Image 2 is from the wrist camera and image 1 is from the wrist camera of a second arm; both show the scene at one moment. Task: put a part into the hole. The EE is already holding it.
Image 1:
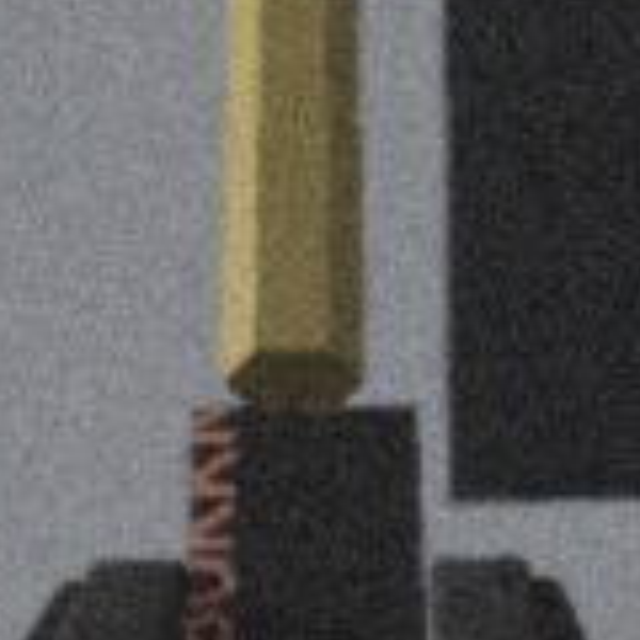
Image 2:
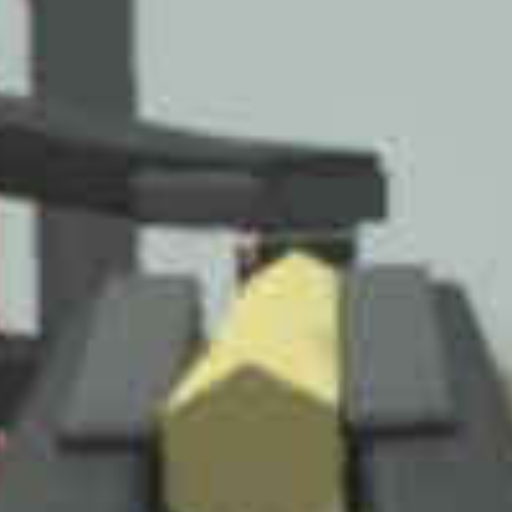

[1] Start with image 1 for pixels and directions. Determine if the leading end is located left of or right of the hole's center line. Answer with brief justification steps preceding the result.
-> Leading end at (294, 382), hole at (308, 452)
Gap along the axis ≈ 5.6 mm
Pushed straight in, it lands at (294, 452)
Its miss has a component of 14.4 px left
Scale that way ≈ 14.79 px/mm
Offset = 14.4 / 14.79 = 1.0 mm
So: Left
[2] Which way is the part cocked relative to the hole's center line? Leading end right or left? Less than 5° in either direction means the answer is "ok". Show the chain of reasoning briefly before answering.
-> Leading end at (294, 382)
30 mm back along its center line: (294, 51)
If it were straight, that would be at (294, 51)
The difference has a component of 0.4 px right
At about 13.03 px/mm, that's 0.4 / 13.03 = 0.0 mm
Its back end leans asin(0.0 / 30) = 0° that way
So: ok
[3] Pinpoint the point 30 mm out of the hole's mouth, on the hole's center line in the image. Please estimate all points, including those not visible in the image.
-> (307, 106)
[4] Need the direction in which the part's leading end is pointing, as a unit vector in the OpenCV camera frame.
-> [0.03, 0.89, -0.46]
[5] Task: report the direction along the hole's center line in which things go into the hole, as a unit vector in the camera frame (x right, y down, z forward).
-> [0.03, 0.89, -0.46]
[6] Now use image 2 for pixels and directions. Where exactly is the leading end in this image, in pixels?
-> (298, 300)
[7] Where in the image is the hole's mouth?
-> (299, 304)
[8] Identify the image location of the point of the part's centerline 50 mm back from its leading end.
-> (280, 361)
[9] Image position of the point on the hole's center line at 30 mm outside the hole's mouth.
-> (290, 335)
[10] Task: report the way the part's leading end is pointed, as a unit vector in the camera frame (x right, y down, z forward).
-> [-0.01, -0.06, 1.00]
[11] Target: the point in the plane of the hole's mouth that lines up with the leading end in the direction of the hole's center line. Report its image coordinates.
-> (299, 295)
